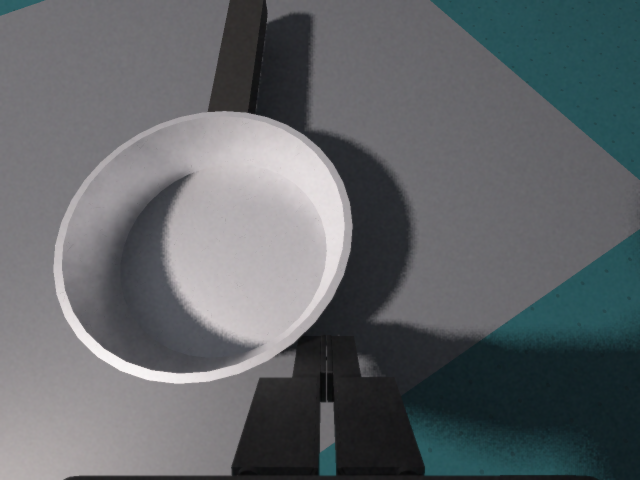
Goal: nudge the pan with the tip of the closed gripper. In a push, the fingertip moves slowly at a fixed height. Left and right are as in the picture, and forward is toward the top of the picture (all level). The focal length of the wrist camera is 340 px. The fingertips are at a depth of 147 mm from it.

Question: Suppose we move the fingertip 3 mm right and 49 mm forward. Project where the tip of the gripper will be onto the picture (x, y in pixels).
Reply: (331, 242)

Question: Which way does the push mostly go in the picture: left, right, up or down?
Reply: up

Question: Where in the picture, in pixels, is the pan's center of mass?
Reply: (222, 226)

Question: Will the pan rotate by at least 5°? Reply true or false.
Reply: true
